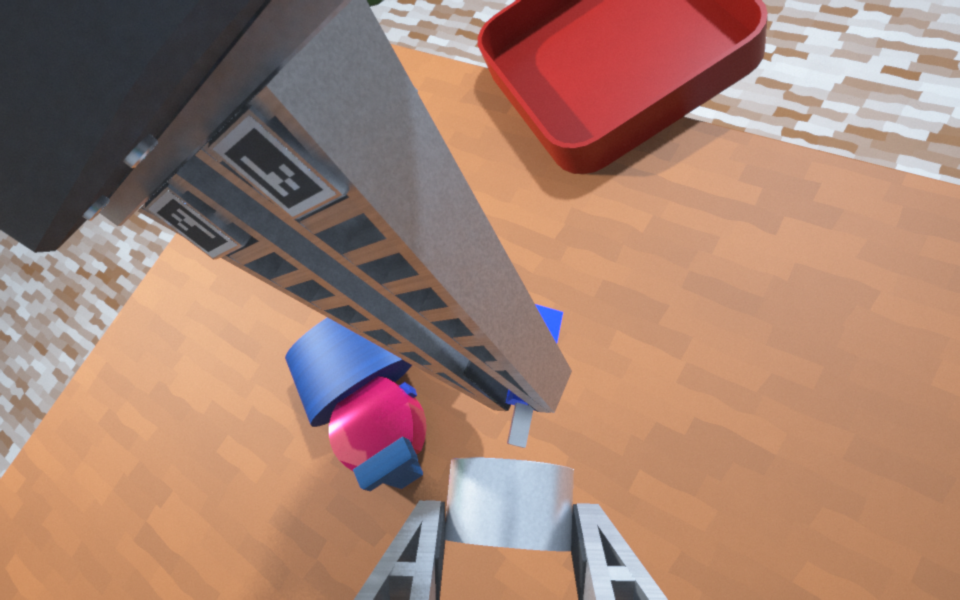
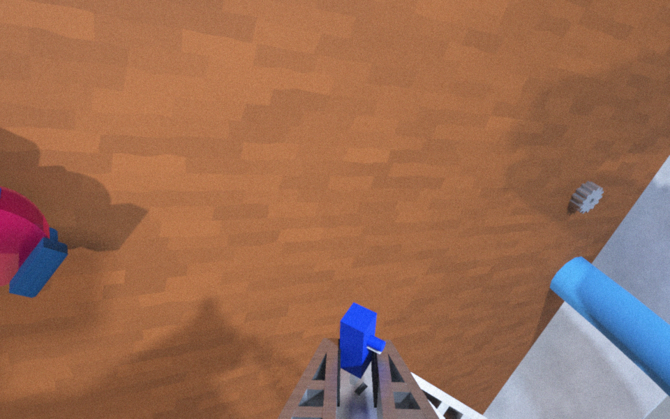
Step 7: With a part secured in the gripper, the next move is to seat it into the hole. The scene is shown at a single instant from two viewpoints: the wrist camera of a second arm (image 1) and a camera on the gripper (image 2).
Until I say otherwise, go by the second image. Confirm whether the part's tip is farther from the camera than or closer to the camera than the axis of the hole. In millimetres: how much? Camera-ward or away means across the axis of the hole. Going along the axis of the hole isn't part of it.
Farther, 1.2 mm
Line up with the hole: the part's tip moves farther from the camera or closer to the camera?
Closer
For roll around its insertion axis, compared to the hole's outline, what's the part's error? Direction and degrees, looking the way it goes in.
Counterclockwise 16°
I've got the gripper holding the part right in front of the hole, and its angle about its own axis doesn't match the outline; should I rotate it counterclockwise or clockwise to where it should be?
Rotate it 16° clockwise.
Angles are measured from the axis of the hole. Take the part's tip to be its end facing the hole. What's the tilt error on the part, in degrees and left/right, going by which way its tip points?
6° left
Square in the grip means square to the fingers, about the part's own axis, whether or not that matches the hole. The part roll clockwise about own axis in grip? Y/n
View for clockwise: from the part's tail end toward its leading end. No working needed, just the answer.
Yes
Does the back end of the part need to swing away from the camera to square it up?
No
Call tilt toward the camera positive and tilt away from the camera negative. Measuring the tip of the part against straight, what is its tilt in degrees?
+5°
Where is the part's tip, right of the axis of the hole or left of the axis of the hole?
Left
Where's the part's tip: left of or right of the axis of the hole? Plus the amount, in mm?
Left, 1.5 mm
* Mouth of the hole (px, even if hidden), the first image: (516,465)
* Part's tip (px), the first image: (516,445)
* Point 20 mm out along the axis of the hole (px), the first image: (522,375)
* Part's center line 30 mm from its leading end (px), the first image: (542,320)
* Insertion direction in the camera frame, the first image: [-0.08, 0.94, -0.32]
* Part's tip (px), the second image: (355,379)
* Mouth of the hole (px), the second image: (361,388)
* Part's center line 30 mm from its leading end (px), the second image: (358,321)
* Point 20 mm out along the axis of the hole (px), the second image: (357,360)
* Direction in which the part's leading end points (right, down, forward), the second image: [0.00, 0.77, 0.63]
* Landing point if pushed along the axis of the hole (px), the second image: (355,385)
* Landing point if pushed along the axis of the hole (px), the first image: (514,466)
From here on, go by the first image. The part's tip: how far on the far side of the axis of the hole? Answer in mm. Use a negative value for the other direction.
1.9
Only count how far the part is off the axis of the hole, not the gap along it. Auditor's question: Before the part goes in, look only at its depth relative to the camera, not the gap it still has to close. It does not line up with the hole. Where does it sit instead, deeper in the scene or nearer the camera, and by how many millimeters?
Deeper in the scene, 1.9 mm
